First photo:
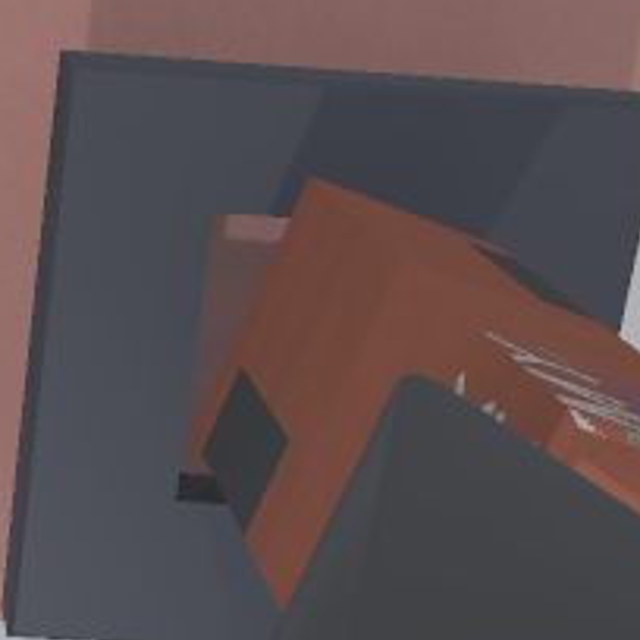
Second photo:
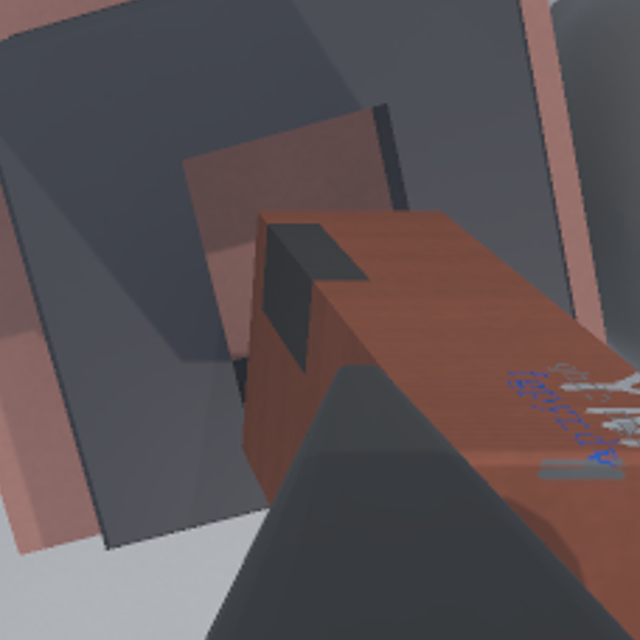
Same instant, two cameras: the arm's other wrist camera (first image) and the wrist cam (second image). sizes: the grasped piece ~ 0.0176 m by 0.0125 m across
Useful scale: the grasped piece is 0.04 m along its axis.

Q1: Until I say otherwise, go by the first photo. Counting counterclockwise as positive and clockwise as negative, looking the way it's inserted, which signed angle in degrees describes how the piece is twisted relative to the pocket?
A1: -16°
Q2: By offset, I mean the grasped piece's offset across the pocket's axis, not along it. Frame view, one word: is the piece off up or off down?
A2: up
